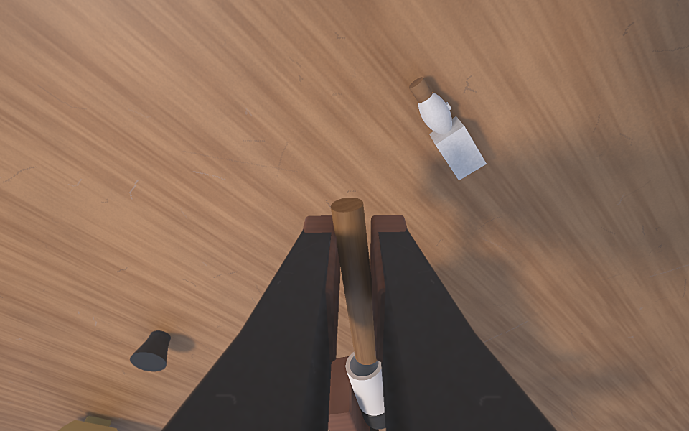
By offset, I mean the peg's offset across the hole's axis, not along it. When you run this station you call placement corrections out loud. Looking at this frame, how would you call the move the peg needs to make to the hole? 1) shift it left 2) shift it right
1
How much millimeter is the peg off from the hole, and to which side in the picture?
1.6 mm to the right
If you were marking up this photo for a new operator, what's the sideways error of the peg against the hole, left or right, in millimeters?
Right, 1.6 mm
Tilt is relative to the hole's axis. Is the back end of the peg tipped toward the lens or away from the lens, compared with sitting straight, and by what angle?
Toward the lens, 2°
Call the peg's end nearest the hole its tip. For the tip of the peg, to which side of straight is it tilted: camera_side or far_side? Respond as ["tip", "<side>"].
["tip", "far_side"]
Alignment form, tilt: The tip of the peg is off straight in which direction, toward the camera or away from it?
The tip is off straight by 2° away from the camera.
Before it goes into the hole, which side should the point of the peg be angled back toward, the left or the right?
It should be angled back toward the right.
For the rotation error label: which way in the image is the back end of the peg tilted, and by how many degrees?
Right, 6°
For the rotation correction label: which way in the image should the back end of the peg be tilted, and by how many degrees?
Left, 6°
